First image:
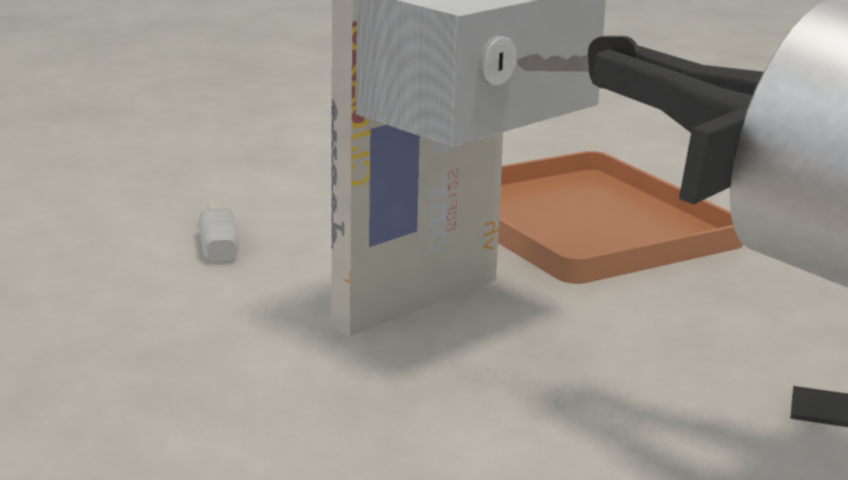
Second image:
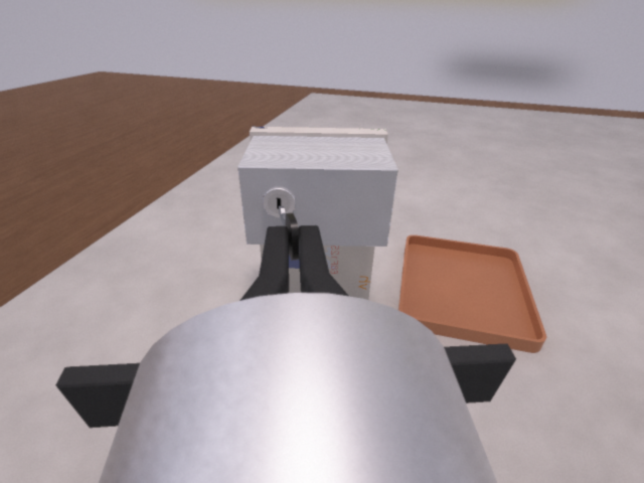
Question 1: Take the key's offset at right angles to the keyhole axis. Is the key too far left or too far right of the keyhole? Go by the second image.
right

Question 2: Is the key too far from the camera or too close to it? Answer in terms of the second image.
Too close to the camera, by 1.5 mm.

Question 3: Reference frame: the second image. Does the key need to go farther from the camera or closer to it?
Farther from the camera, by 1.5 mm.

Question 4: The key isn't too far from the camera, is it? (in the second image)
No, it isn't.

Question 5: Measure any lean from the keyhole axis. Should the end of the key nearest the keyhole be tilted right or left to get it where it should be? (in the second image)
right

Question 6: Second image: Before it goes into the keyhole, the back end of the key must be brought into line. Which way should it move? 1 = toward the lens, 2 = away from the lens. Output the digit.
2
